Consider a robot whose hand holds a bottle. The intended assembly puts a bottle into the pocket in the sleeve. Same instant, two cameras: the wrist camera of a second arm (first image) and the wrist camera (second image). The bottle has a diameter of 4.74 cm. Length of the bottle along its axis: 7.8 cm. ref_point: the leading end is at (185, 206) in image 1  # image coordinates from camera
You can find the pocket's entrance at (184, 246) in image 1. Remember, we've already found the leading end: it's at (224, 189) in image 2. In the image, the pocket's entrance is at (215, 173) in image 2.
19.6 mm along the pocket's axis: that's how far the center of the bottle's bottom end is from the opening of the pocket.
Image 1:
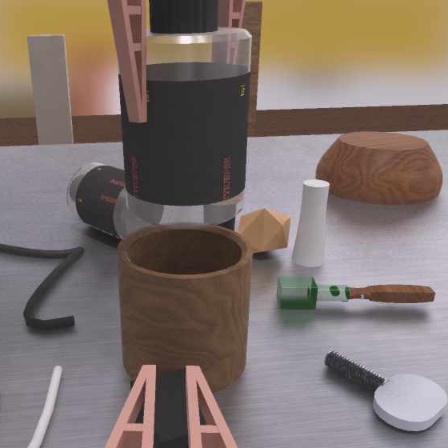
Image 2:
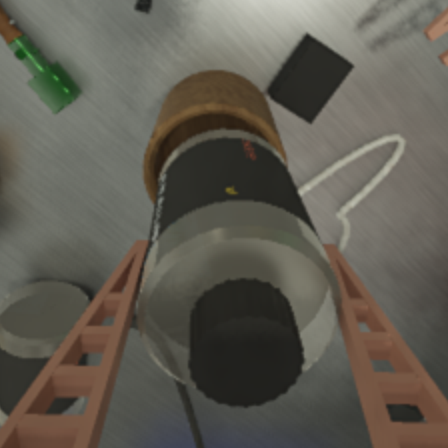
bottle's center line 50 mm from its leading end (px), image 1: (184, 79)
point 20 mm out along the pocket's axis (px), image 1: (184, 202)
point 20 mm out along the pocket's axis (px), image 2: (215, 197)
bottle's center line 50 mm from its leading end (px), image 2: (235, 276)
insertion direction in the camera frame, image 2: [-0.03, -0.34, 0.94]
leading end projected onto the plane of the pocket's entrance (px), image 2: (223, 166)
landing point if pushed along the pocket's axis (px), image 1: (185, 250)
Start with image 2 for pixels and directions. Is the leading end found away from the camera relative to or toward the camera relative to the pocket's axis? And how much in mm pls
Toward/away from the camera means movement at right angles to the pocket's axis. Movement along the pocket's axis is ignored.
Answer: toward, 2.7 mm
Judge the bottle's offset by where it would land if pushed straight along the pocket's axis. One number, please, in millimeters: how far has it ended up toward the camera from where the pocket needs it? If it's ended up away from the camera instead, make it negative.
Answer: +2.7 mm
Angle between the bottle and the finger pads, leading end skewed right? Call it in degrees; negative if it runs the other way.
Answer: -4
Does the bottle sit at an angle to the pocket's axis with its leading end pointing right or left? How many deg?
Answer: left, 2 deg
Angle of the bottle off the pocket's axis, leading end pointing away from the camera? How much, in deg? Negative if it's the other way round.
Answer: 1
